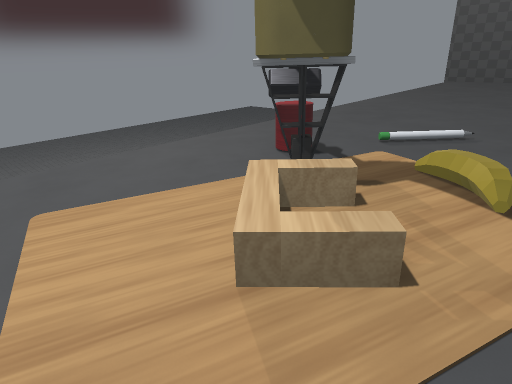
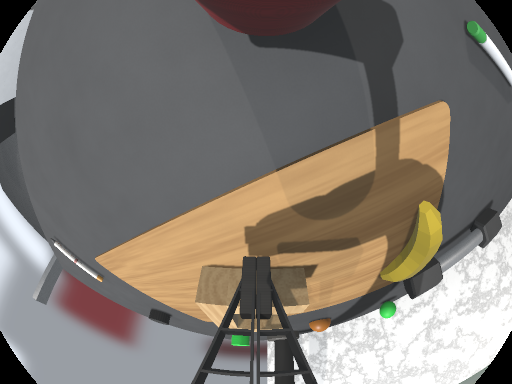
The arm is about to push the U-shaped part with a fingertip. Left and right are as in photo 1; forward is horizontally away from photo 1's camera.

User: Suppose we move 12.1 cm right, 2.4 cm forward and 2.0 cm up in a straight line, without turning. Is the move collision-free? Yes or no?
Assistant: Yes
